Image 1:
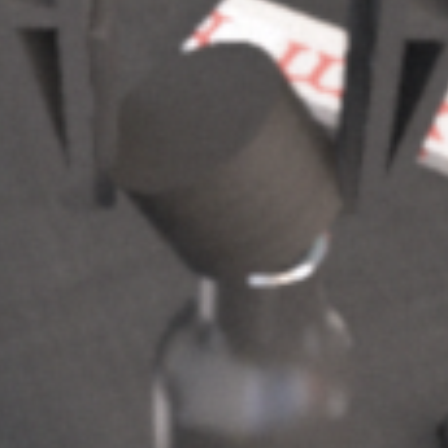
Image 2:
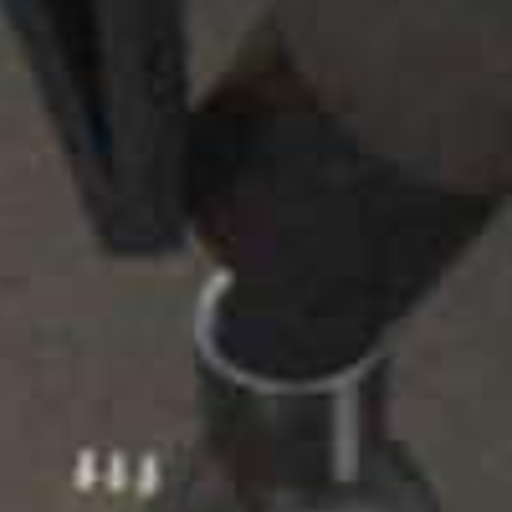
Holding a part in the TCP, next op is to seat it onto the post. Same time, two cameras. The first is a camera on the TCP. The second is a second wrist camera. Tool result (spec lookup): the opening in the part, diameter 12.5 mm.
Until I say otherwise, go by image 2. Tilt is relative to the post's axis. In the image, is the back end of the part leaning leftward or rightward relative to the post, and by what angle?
Rightward, 29°

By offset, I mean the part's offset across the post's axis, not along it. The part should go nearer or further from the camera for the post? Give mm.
Nearer, 2.2 mm.

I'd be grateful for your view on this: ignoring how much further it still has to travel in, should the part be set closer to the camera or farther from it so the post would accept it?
closer

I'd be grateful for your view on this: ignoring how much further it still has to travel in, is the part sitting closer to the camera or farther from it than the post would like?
farther
